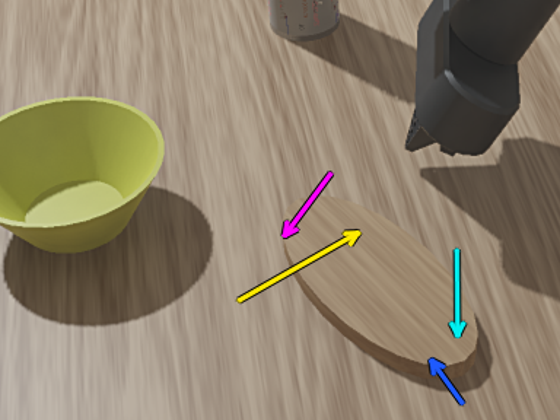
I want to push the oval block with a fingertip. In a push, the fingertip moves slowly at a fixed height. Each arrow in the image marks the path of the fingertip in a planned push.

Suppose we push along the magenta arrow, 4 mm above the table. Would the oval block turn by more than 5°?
Yes.
